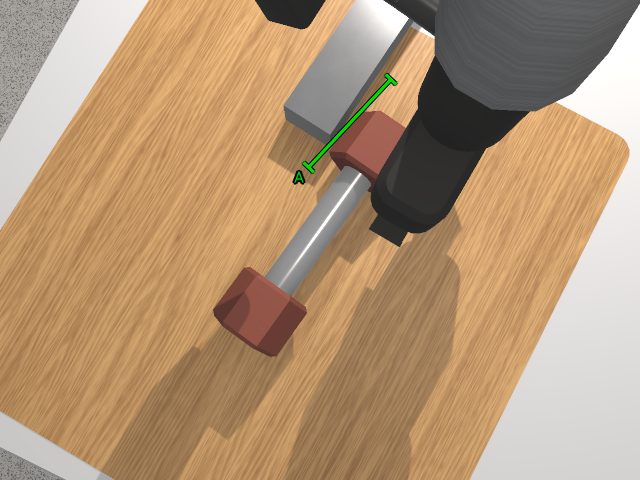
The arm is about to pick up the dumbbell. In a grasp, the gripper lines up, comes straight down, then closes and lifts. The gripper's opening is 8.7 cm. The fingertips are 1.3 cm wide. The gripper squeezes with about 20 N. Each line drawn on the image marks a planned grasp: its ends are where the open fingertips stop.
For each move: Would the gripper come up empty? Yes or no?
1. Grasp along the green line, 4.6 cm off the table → Yes
